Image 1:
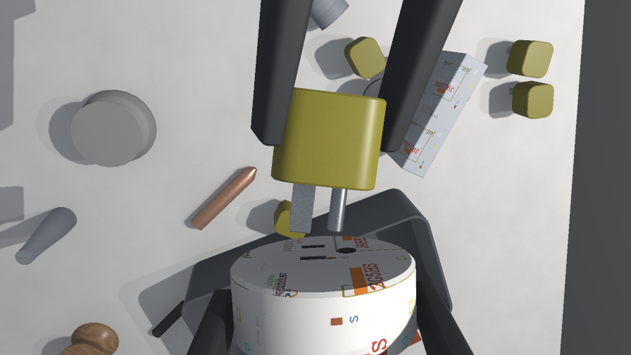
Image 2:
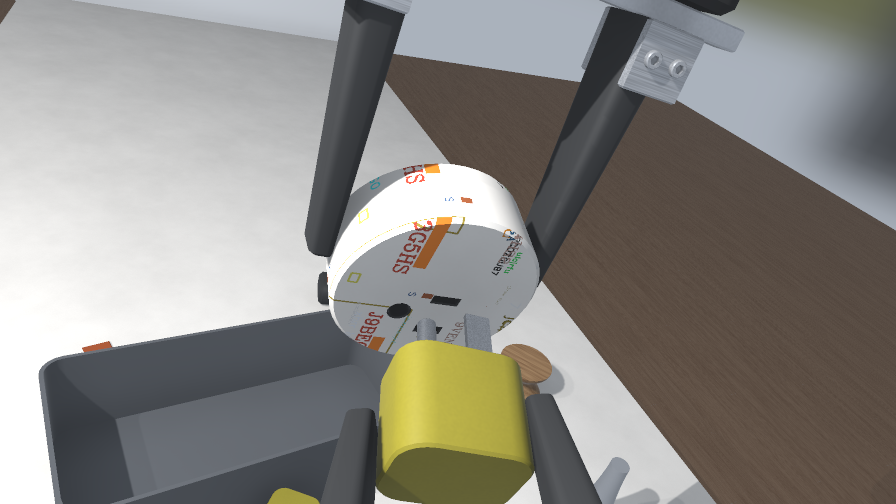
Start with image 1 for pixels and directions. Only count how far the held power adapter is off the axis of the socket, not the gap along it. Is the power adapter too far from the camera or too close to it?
Too close to the camera, by 6.8 mm.

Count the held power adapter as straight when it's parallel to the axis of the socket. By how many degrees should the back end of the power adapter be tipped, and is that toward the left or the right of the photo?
9.5°, toward the left.

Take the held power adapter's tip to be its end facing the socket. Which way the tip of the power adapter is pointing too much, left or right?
It points too much to the left.

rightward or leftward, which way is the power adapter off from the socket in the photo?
leftward
